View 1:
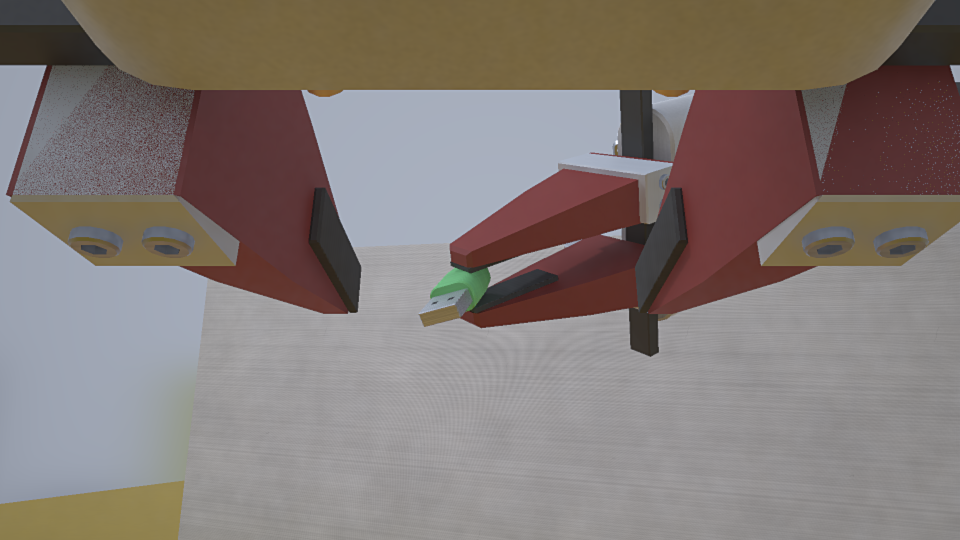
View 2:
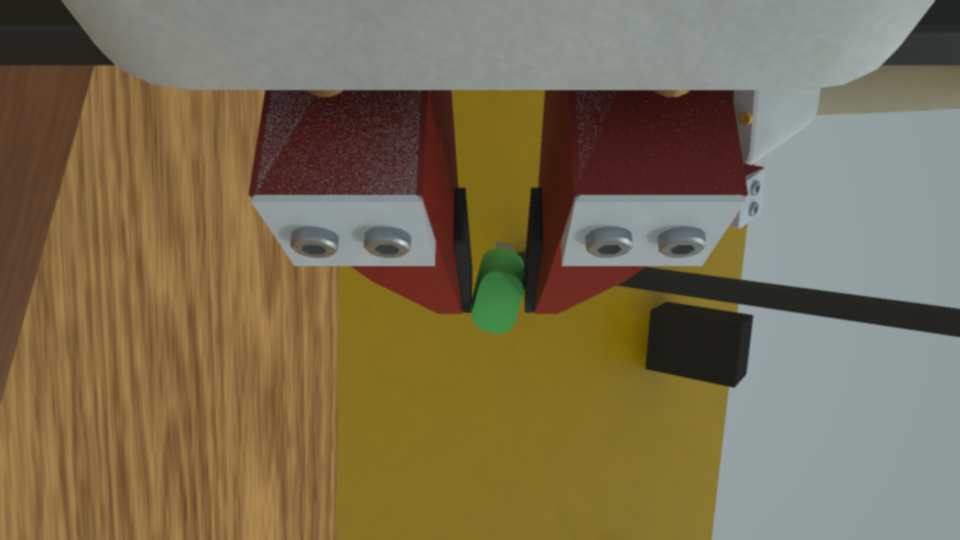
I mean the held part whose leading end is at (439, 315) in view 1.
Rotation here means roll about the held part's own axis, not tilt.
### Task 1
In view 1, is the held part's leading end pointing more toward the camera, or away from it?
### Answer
toward
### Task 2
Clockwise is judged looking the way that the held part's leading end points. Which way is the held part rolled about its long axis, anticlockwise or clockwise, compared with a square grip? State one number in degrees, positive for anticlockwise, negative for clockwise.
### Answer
-15
